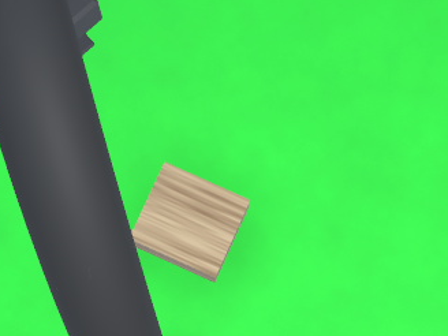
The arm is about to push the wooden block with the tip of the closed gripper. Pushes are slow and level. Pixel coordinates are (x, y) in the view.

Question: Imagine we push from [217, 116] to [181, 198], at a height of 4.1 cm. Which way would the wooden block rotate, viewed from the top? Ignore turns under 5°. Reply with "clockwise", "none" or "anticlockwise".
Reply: anticlockwise
